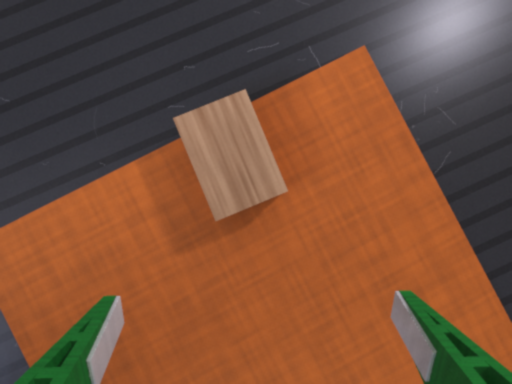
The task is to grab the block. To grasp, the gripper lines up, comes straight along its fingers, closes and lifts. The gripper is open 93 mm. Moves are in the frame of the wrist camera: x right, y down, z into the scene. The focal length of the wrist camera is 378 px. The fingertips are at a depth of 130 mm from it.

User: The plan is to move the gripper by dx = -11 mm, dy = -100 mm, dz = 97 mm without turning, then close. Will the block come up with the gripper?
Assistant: No

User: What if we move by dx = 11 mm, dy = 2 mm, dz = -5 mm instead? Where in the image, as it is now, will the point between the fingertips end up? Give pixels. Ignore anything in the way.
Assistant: (291, 316)

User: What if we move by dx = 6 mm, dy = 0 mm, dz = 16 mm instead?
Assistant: (274, 293)

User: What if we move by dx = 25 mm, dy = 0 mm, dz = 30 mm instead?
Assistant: (318, 285)

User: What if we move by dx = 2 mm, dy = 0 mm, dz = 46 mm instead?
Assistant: (261, 276)

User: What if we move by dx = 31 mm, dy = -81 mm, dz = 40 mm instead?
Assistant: (327, 99)

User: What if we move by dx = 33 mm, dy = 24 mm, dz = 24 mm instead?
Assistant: (339, 348)

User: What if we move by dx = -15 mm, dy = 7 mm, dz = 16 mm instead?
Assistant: (220, 311)

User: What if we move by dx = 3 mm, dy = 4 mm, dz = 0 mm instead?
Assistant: (268, 319)
